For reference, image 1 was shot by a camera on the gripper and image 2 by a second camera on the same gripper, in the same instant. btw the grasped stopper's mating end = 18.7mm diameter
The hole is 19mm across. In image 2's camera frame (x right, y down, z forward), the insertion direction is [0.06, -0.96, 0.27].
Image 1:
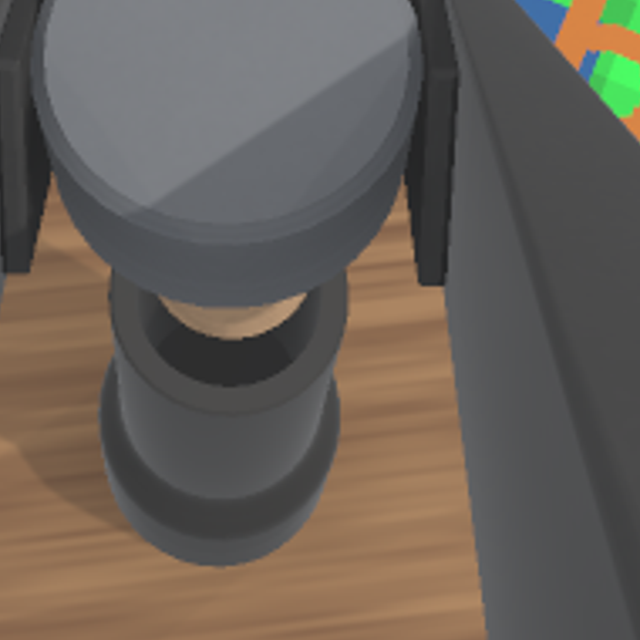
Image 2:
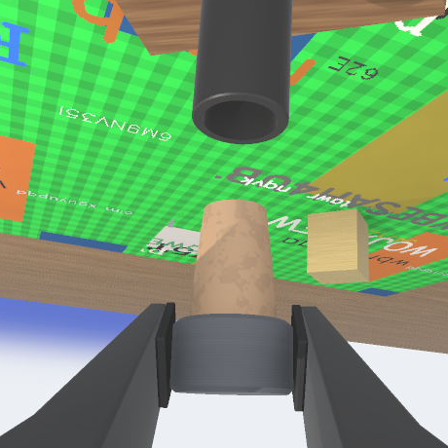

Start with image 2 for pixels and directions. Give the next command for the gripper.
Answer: Tilt the grasped stopper's rear end 2 degrees left, pivoting on its tip. Move the grasped stopper 4.8 mm to the far side. Then guide it straight in.
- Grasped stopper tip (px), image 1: (231, 254)
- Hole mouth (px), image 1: (228, 291)
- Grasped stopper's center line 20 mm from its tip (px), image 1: (229, 168)
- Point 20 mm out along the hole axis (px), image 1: (234, 225)
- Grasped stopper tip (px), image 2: (235, 211)
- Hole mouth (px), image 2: (240, 121)
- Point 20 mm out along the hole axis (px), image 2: (235, 194)
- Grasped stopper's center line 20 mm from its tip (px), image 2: (233, 295)
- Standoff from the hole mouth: 26.1 mm
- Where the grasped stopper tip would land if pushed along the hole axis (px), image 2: (241, 111)
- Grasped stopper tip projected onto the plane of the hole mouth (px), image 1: (225, 338)
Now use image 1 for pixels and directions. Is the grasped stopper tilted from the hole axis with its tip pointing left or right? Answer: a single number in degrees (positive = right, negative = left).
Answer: 2
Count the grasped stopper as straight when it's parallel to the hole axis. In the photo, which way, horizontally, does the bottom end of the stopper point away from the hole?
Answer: Right
